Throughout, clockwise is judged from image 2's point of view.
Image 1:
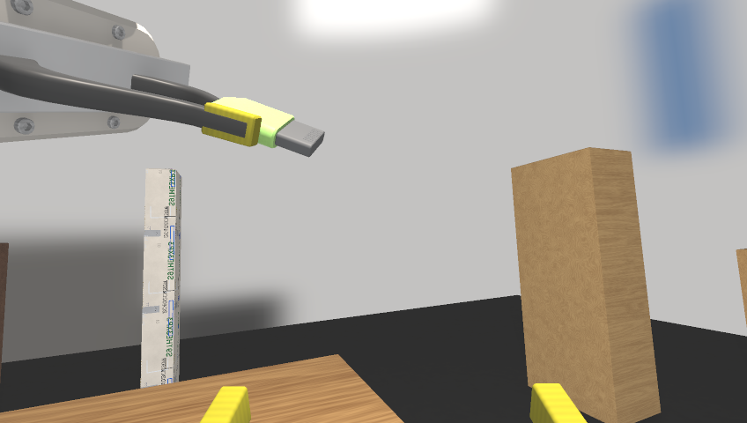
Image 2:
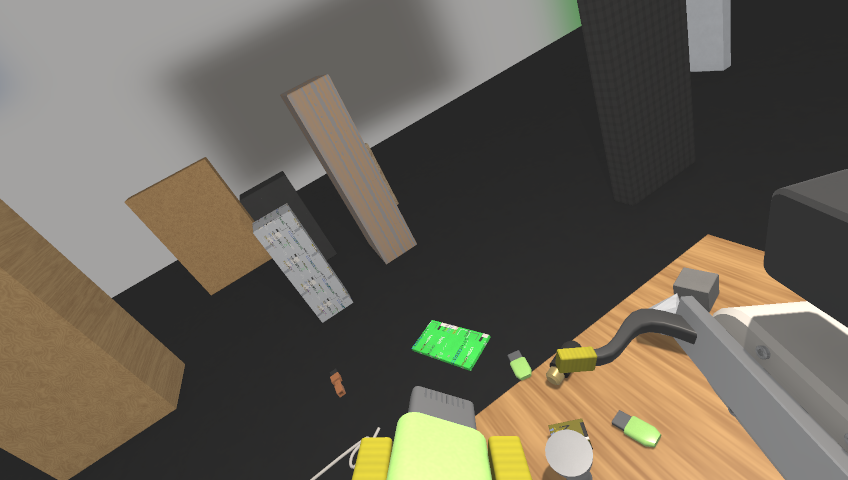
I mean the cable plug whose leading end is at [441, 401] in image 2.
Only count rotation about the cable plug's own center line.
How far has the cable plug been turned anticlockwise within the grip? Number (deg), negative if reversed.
-18
